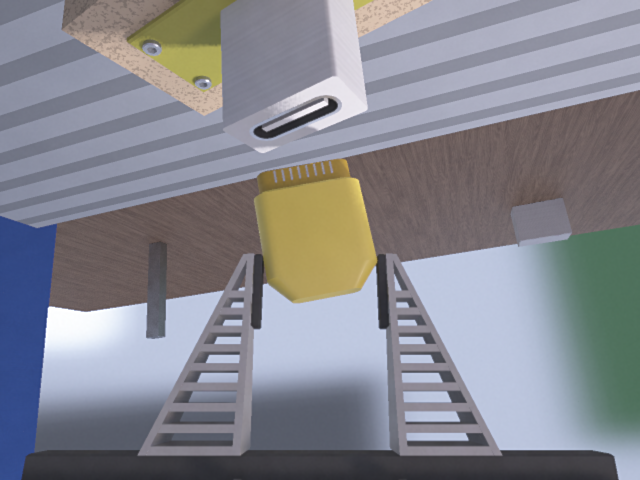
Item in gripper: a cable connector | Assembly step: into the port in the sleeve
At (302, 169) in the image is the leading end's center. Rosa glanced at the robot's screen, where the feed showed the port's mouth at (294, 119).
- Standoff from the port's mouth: 11.0 mm
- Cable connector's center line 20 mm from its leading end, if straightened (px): (307, 237)
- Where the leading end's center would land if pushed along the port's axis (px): (299, 135)
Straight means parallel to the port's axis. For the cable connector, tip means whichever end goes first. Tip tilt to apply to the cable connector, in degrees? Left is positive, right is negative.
-6°
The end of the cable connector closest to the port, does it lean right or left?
It leans left.
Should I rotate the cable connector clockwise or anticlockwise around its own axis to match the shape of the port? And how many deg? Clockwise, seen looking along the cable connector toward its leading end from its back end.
32 deg anticlockwise
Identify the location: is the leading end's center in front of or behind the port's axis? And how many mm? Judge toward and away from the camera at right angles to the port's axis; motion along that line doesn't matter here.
8.1 mm behind
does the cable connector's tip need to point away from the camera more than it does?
yes
